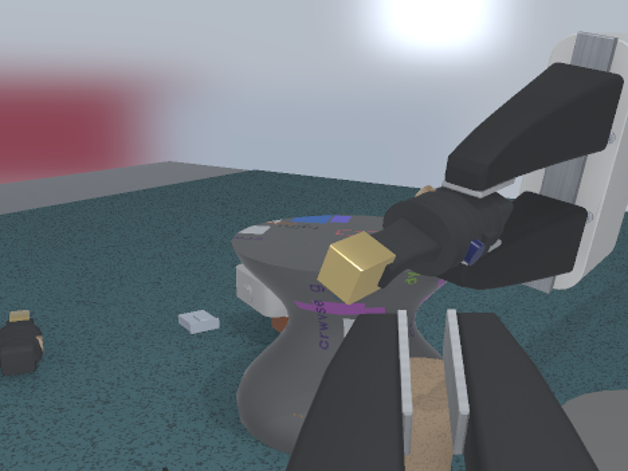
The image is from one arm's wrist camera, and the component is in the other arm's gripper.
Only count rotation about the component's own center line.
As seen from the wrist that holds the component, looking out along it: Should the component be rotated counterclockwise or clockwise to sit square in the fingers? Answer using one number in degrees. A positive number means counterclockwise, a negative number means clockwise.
-17

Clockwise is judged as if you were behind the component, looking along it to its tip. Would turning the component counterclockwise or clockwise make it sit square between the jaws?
clockwise

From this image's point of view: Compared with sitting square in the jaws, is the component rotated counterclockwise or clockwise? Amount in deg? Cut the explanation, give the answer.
17° clockwise
